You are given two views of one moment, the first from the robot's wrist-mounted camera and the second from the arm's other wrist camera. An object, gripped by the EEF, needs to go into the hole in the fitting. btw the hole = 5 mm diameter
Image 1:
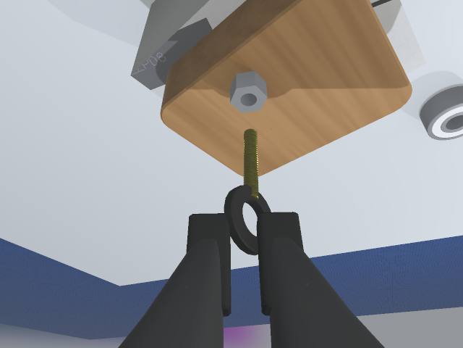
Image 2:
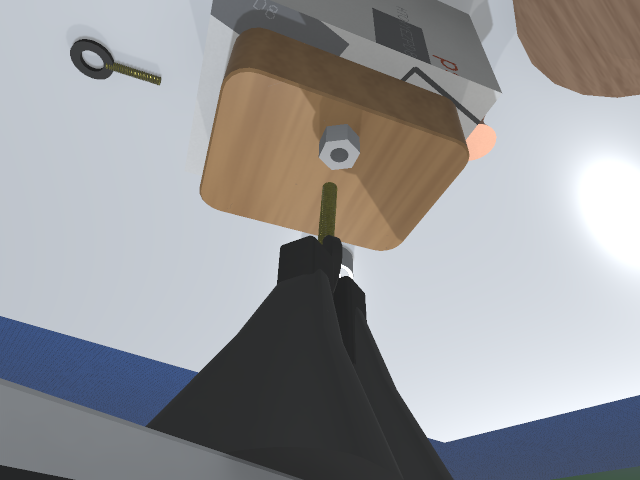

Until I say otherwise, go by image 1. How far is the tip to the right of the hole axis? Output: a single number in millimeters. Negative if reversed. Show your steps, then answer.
Tip at (250, 132), hole at (248, 99)
Gap along the axis ≈ 10.9 mm
Pushed straight in, it lands at (249, 107)
Its miss has a component of 0.4 px to the right
Scale that way ≈ 3.23 px/mm
Offset = 0.4 / 3.23 = 0.1 mm
Answer: +0.1
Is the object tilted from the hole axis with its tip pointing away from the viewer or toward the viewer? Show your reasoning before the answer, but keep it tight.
If it were straight, the object would be seen about 47° from end-on
It's seen about 49° from end-on
Its tail end leans 49 - 47 = 2° away from the viewer, so its tip points toward the viewer
Answer: toward
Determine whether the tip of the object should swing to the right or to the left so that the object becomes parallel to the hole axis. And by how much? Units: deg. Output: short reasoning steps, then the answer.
Tip at (250, 132)
30 mm back along its center line: (251, 227)
If it were straight, that would be at (255, 226)
The difference has a component of 3.9 px to the left
At about 4.19 px/mm, that's 3.9 / 4.19 = 0.9 mm
Its tail end leans asin(0.9 / 30) = 2° that way, so its tip points to the right
Answer: left, 2 degrees
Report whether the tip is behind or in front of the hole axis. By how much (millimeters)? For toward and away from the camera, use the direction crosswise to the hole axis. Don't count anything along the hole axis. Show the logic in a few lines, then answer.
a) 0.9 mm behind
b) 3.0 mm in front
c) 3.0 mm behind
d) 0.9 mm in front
Image 1: tip at (250, 132), hole at (248, 99)
Image 2: tip at (329, 187), hole at (339, 155)
Let g be the gap along the axis, d the offset away from image 1's camera, and s the offset to the right in image 1
s ≈ 0.1 mm
In image 1 it looks 9.4 mm out along the axis: 0.66 g + 0.75 d = 9.4
In image 2 it looks -2.5 mm across the axis (right is positive): -0.86 d + 0.51 s = -2.5
Solving: g = 10.9 mm, d = 3.0 mm
Answer: c
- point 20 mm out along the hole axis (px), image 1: (251, 150)
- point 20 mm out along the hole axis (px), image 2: (339, 208)
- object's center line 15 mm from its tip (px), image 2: (326, 230)
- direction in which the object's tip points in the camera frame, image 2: [0.05, -0.77, 0.64]
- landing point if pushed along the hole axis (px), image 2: (330, 159)
